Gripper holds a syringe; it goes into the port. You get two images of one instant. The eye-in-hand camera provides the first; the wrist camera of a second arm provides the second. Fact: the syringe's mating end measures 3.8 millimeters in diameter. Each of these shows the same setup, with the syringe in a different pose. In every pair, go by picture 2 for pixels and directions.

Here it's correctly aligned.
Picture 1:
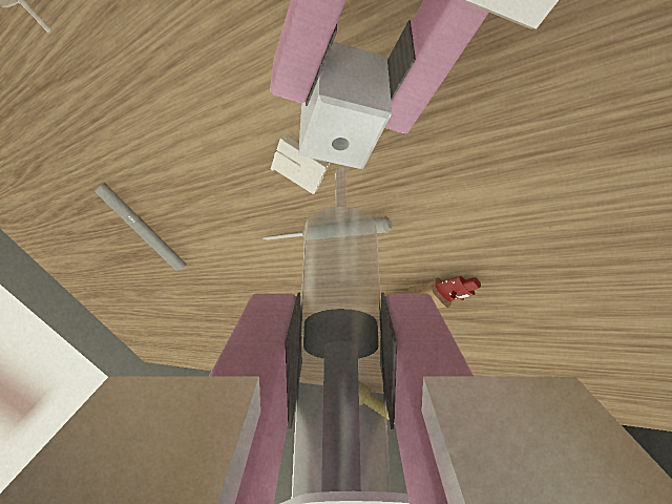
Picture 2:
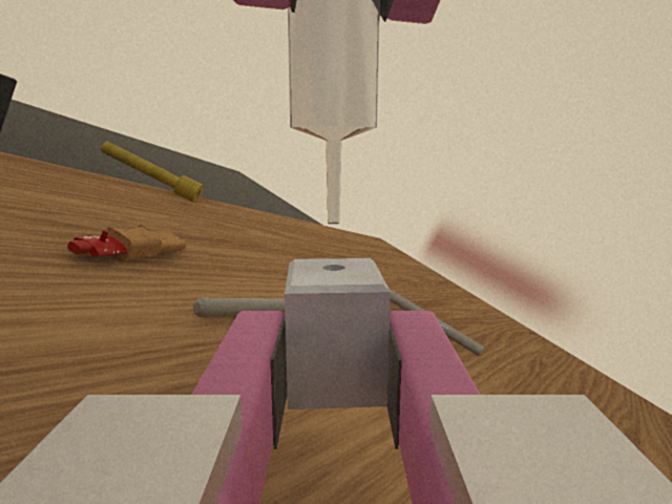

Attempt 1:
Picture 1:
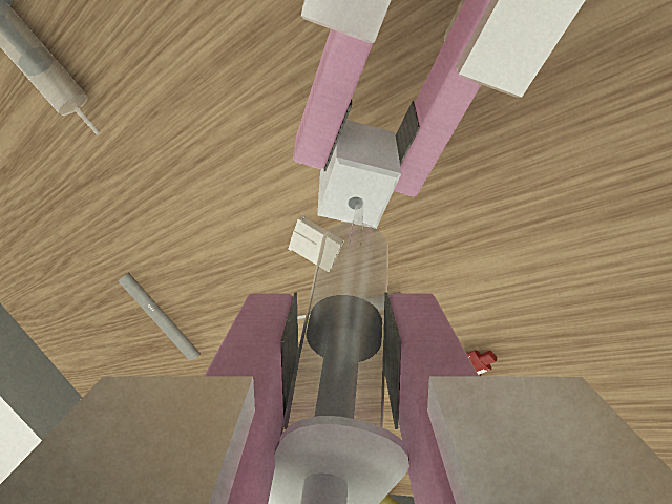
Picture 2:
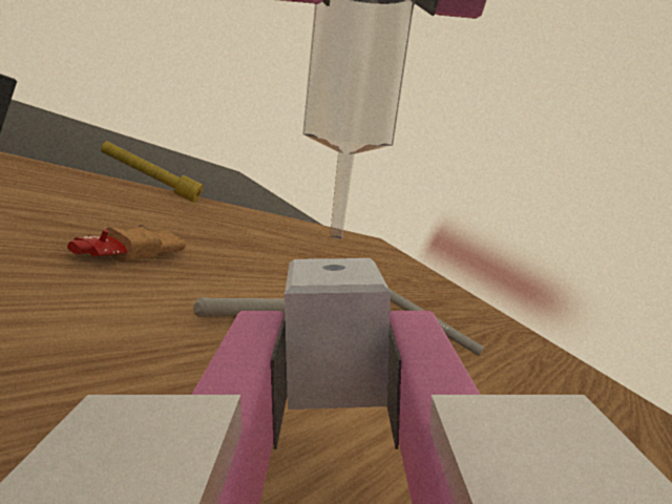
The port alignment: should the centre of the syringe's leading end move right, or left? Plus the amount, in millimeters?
Left, 0.6 mm

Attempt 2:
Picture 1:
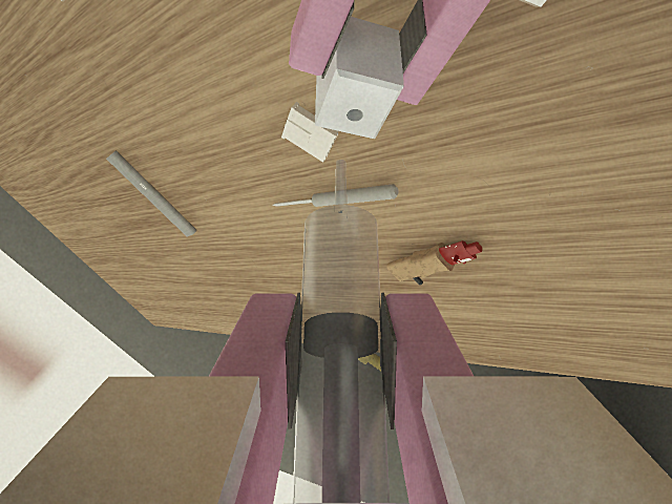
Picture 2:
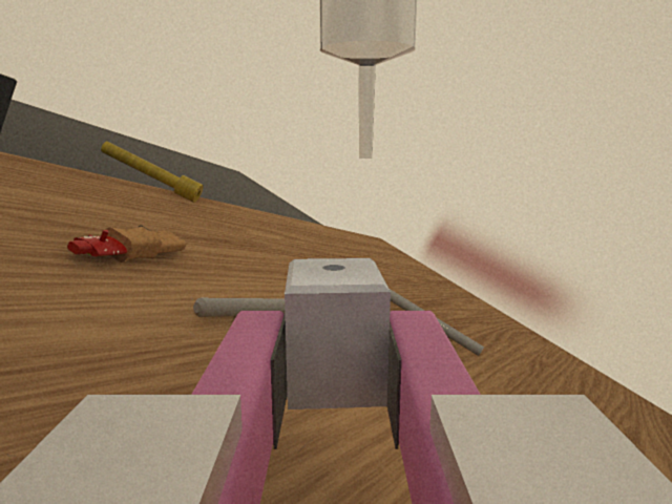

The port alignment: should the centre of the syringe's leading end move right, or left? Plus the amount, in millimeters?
Left, 7.5 mm

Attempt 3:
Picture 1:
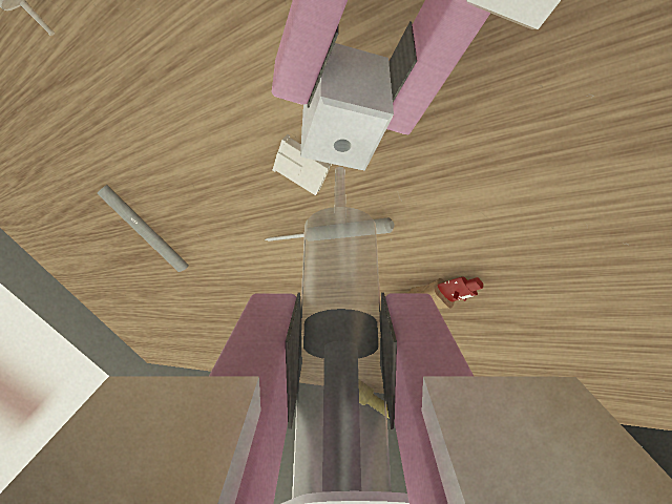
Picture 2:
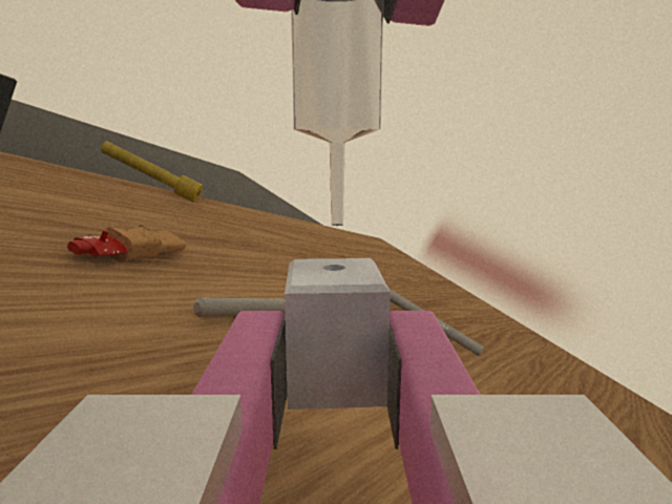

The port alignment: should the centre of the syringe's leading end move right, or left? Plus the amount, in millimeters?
Left, 0.9 mm
